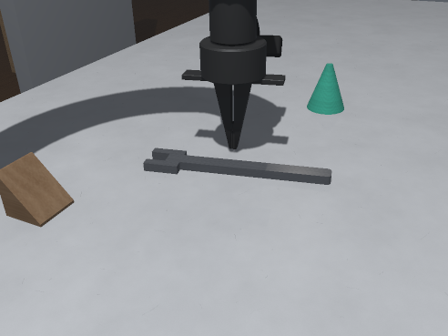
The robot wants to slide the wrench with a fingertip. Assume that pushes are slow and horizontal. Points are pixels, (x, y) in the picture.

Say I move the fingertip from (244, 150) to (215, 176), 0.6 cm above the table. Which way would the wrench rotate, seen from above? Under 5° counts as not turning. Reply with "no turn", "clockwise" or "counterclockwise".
no turn
